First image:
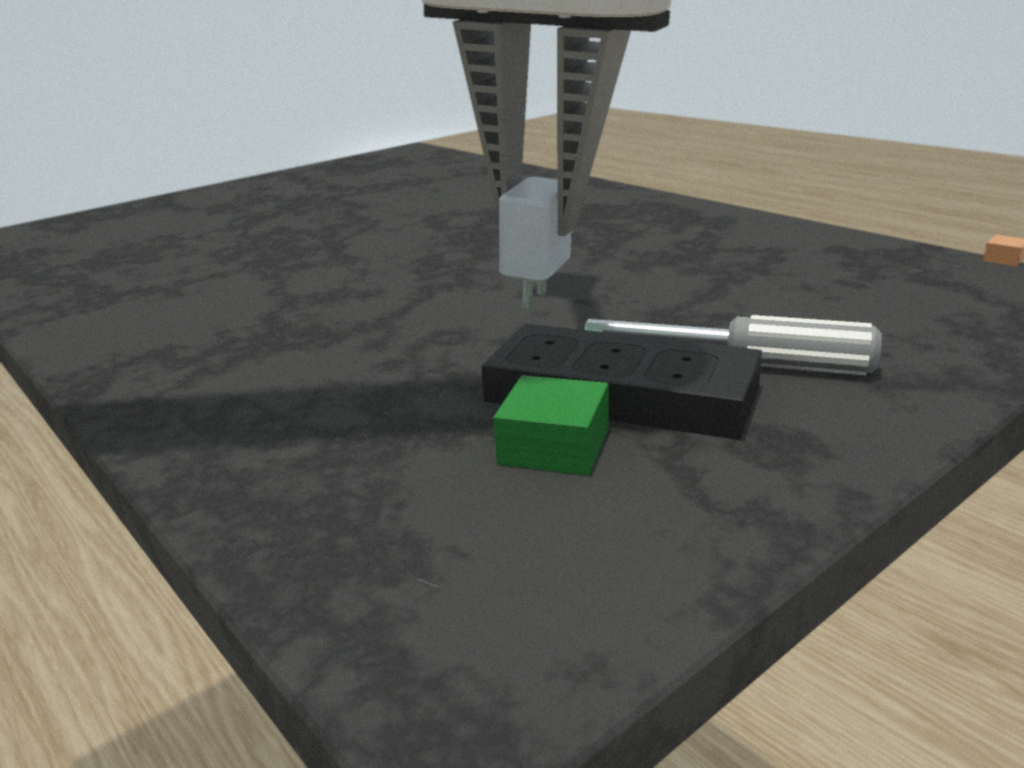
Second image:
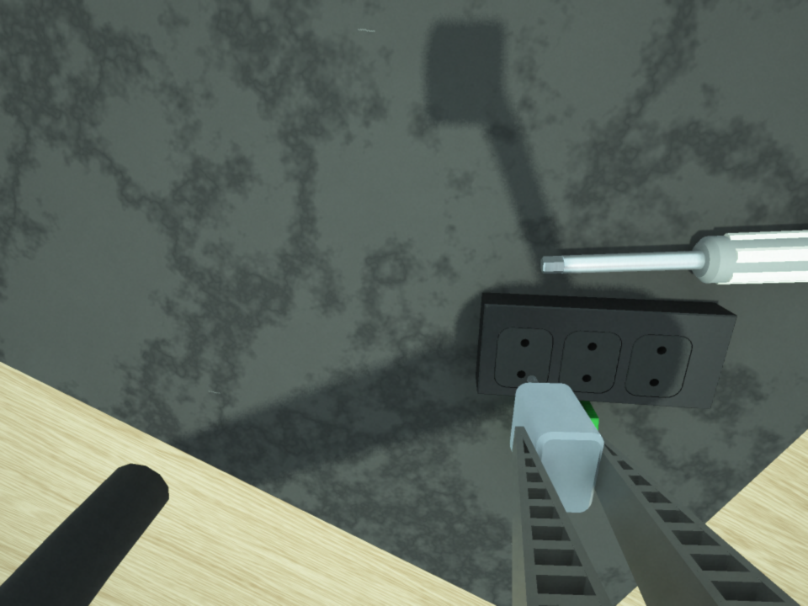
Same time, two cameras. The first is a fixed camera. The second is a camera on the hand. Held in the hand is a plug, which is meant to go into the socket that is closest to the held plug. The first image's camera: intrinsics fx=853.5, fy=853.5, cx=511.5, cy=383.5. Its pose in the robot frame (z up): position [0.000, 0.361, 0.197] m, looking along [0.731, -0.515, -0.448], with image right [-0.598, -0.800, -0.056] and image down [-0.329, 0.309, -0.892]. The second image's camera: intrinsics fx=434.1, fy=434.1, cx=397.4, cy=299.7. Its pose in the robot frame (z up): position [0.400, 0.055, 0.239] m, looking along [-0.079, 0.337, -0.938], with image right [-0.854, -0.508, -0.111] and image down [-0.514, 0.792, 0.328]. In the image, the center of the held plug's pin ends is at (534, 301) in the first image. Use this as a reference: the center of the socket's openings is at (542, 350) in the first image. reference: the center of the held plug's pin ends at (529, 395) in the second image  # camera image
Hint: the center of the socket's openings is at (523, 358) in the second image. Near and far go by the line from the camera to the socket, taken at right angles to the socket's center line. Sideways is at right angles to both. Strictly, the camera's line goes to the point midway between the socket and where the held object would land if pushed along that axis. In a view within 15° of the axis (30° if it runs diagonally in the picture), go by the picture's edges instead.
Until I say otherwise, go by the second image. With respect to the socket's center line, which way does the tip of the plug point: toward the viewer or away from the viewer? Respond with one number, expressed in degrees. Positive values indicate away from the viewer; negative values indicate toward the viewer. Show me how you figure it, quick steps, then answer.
If it were straight, the plug would be seen about 33° from end-on
It's seen about 35° from end-on
Its tail end leans 35 - 33 = 2° away from the viewer, so its tip points toward the viewer
Answer: -2
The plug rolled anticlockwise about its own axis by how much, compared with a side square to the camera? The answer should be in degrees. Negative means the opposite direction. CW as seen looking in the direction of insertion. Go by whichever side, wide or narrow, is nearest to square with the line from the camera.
-27
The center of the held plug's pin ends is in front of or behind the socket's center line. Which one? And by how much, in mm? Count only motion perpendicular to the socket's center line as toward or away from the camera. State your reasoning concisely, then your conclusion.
The second image: tip at (529, 395), socket at (523, 358)
The first image: tip at (534, 301), socket at (542, 350)
Let g be the gap along the axis, d the offset away from the second image's camera, and s the offset to the right in the second image
s ≈ -3.1 mm
In the second image it looks 17.7 mm out along the axis: 0.47 g + 0.88 d + 0.01 s = 17.7
In the first image it looks 23.6 mm out along the axis: 0.91 g - 0.41 d = 23.6
Solving: g = 28.2 mm, d = 5.1 mm
Answer: 5.1 mm behind
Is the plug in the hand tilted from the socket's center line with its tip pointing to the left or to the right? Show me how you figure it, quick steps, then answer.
Tip at (529, 395)
50 mm back along its center line: (562, 468)
If it were straight, that would be at (551, 466)
The difference has a component of 9.4 px to the right
At about 2.71 px/mm, that's 9.4 / 2.71 = 3.5 mm
Its tail end leans asin(3.5 / 50) = 4° that way, so its tip points to the left
Answer: Left
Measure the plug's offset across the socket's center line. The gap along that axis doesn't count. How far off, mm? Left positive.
3.1 mm
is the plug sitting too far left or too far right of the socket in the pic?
too far left
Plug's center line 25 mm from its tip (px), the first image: (535, 251)
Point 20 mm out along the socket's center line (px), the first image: (541, 312)
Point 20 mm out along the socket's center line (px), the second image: (529, 377)
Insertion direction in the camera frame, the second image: [0.11, -0.33, 0.94]
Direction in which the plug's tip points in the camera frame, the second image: [0.03, -0.34, 0.94]
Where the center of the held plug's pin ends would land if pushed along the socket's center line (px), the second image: (520, 368)
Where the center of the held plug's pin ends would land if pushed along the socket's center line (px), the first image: (536, 354)
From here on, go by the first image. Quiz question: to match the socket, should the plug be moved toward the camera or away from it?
Away from it
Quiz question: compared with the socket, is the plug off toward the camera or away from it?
Toward it
